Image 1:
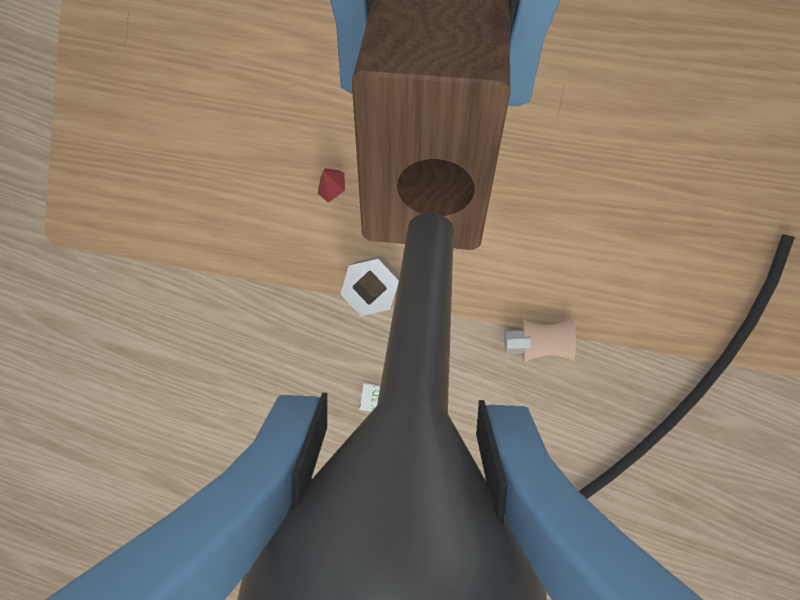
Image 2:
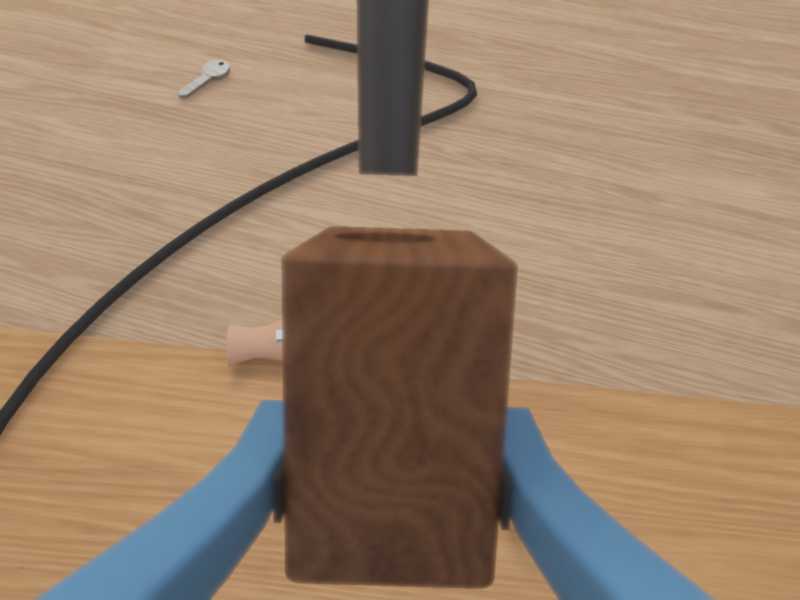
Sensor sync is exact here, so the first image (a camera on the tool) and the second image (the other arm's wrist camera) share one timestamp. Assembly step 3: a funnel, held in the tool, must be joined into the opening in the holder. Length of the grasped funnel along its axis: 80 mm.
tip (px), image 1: (430, 229)
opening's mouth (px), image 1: (435, 189)
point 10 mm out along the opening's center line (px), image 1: (432, 221)
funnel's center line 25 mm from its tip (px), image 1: (420, 324)
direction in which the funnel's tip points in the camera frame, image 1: [0.11, -0.81, 0.57]
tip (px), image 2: (388, 174)
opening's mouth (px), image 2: (385, 237)
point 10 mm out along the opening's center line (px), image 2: (386, 178)
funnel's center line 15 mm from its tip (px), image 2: (390, 83)
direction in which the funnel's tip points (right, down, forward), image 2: [-0.03, 0.98, 0.20]
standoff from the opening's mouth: 11 mm
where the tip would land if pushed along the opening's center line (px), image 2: (386, 236)
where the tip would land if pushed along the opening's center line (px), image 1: (434, 195)

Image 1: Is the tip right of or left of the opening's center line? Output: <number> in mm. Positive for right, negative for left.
0

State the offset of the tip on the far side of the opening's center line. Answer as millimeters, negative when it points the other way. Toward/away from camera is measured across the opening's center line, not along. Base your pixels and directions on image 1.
2

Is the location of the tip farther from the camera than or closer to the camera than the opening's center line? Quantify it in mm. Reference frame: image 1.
2 mm farther

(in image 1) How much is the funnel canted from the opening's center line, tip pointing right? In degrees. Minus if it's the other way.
0
